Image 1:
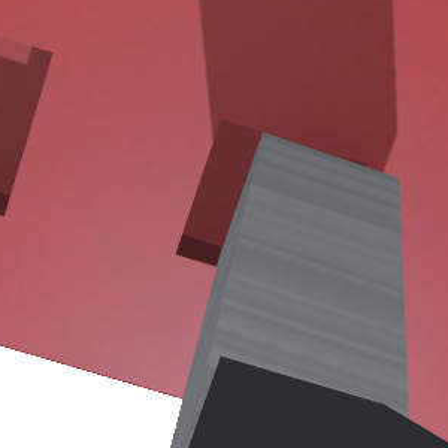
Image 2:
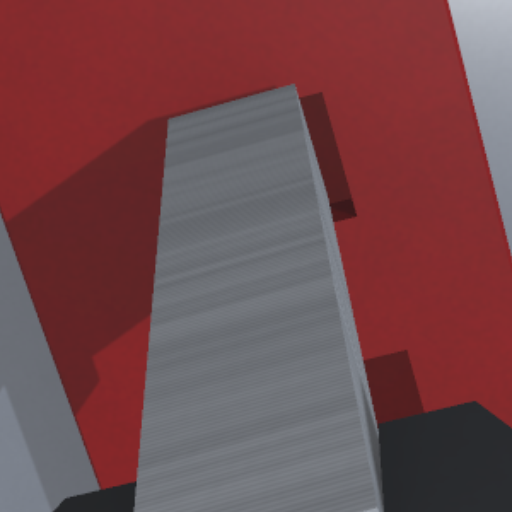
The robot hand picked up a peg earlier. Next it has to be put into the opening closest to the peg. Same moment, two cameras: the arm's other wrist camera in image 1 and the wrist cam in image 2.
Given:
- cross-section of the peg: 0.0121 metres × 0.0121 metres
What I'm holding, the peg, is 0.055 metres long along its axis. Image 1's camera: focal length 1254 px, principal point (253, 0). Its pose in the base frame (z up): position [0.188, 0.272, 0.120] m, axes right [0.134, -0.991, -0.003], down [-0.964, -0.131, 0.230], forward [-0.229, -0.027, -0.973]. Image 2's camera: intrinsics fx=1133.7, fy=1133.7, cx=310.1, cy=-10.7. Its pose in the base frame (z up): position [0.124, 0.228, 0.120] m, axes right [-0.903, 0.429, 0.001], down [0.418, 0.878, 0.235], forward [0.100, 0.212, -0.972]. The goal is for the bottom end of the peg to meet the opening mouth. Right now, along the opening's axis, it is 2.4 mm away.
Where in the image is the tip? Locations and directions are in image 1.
(308, 215)

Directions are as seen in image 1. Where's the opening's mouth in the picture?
(270, 209)

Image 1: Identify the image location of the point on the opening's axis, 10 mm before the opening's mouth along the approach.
(271, 258)

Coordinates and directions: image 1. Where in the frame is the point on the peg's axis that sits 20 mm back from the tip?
(293, 338)

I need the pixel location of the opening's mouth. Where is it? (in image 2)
(273, 171)

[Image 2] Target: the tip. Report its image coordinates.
(249, 157)

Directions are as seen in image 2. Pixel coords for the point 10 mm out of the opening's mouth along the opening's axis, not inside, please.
(270, 216)

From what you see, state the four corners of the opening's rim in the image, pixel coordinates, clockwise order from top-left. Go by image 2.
(188, 126), (322, 91), (357, 216), (226, 249)

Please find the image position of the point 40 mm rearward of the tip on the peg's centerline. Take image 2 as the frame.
(271, 440)

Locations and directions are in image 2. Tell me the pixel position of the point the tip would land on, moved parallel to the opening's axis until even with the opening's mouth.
(250, 147)

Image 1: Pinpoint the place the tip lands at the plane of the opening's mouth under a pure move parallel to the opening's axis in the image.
(307, 204)

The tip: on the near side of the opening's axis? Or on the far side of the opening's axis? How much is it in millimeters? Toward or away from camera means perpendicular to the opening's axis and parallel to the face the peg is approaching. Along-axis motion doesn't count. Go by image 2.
near side, 2 mm

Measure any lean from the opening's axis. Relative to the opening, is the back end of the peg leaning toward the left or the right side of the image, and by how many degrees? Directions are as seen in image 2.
Toward the right side, 5.1 degrees

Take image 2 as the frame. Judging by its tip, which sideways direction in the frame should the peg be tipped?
Right

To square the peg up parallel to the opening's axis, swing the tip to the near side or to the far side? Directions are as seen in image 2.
far side

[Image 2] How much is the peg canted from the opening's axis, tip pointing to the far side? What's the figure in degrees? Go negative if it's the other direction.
-2.6

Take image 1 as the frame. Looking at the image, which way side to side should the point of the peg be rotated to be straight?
Left

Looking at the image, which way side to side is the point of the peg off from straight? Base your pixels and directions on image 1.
Right

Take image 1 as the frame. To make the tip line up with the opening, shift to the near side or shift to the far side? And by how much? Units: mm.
0 mm
